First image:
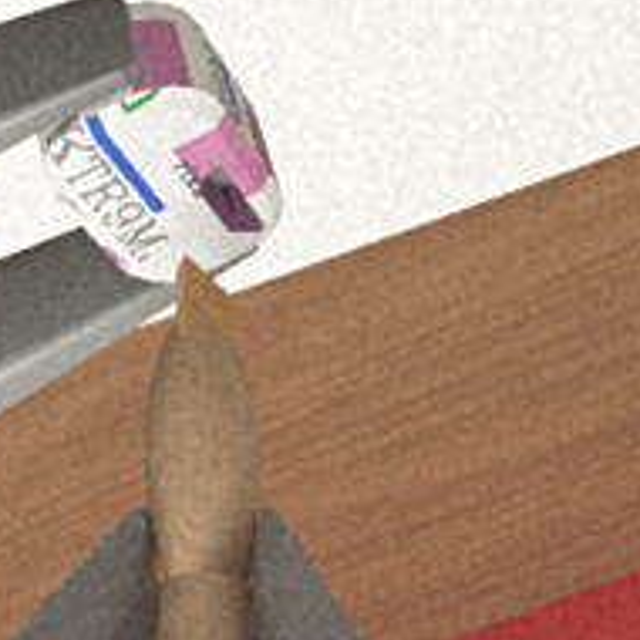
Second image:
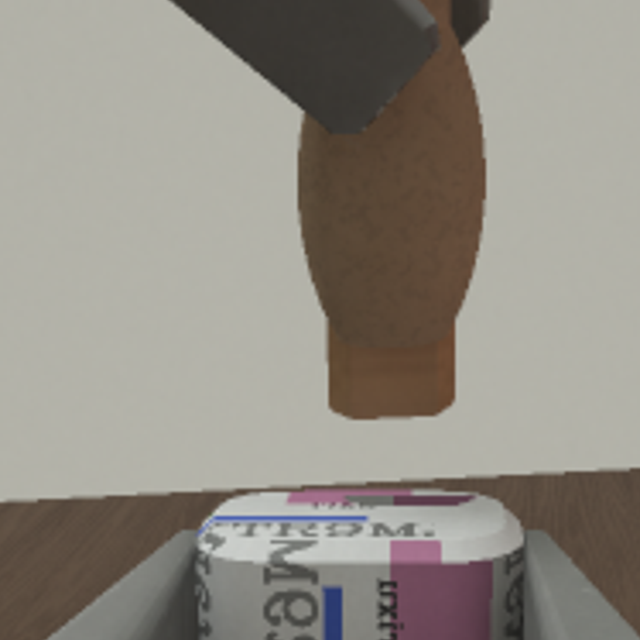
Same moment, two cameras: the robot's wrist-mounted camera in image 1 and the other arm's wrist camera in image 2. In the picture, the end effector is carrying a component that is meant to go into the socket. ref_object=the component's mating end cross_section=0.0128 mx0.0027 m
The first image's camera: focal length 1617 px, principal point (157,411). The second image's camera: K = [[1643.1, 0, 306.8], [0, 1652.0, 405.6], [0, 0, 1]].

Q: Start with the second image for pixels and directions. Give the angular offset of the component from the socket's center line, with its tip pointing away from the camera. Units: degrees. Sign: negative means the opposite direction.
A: 13.1
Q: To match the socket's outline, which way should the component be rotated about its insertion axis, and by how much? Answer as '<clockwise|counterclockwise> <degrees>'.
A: clockwise 7.3
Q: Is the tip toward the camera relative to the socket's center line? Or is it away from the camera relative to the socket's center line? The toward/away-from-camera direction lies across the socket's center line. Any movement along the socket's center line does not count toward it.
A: toward
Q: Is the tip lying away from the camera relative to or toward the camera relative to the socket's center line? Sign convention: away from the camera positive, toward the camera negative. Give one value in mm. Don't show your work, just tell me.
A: -5.0
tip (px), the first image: (204,281)
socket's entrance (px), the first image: (228,204)
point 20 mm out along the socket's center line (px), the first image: (266,335)
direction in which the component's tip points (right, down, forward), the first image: [0.01, -0.88, 0.48]
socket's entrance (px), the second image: (409,500)
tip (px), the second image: (393,412)
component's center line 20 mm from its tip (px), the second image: (391,221)
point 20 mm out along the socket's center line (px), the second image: (407,310)
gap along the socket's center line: 10.4 mm
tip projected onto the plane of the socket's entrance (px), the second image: (393,513)
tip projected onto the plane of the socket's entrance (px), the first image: (186,215)
